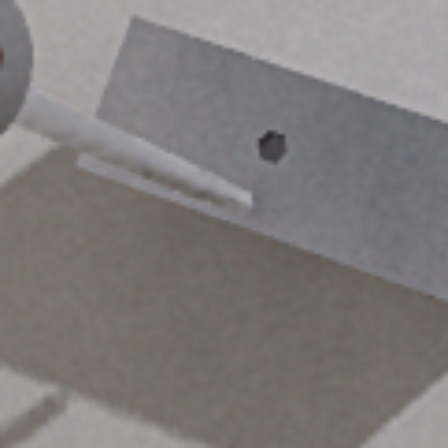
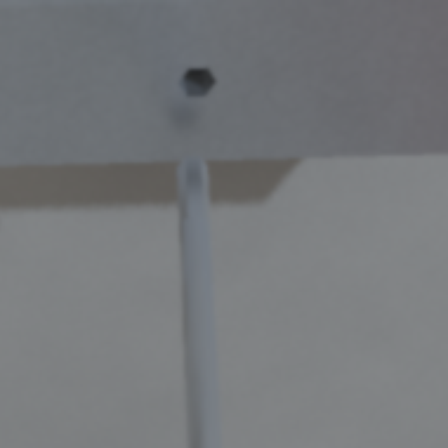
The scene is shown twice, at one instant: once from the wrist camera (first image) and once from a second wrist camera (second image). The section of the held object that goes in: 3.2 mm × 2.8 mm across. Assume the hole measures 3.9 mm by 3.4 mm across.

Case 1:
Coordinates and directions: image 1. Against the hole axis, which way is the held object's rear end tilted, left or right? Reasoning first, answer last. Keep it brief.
Tip at (241, 202)
50 mm back along its center line: (95, 138)
If it were straight, that would be at (129, 154)
The difference has a component of 34.6 px left
At about 10.92 px/mm, that's 34.6 / 10.92 = 3.2 mm
Its rear end leans asin(3.2 / 50) = 4° that way, so its tip points right
So: Left
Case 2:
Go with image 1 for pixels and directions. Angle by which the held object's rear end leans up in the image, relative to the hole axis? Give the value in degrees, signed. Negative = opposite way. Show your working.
Tip at (241, 202)
50 mm back along its center line: (95, 138)
If it were straight, that would be at (129, 154)
The difference has a component of 17.0 px up in the image
At about 11.35 px/mm, that's 17.0 / 11.35 = 1.5 mm
Its rear end leans asin(1.5 / 50) = 2° that way, so its tip points down in the image
So: +2
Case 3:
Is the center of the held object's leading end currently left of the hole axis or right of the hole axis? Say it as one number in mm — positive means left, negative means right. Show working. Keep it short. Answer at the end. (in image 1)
Tip at (241, 202), hole at (272, 147)
Gap along the axis ≈ 4.1 mm
Pushed straight in, it lands at (248, 205)
Its miss has a component of 23.2 px left
Scale that way ≈ 8.3 px/mm
Offset = 23.2 / 8.3 = 2.8 mm
So: +2.8
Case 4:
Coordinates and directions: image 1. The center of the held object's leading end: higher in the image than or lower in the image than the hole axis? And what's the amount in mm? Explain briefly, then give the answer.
Tip at (241, 202), hole at (272, 147)
Gap along the axis ≈ 4.1 mm
Pushed straight in, it lands at (248, 205)
Its miss has a component of 58.3 px down in the image
Scale that way ≈ 8.57 px/mm
Offset = 58.3 / 8.57 = 6.8 mm
So: Lower, 6.8 mm
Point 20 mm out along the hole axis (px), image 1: (238, 125)
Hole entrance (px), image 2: (197, 82)
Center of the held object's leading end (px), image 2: (192, 166)
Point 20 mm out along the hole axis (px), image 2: (217, 207)
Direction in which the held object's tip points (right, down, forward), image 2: [0.04, -0.78, 0.62]
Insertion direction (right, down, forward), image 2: [-0.03, -0.79, 0.61]
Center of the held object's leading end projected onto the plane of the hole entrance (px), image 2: (188, 141)
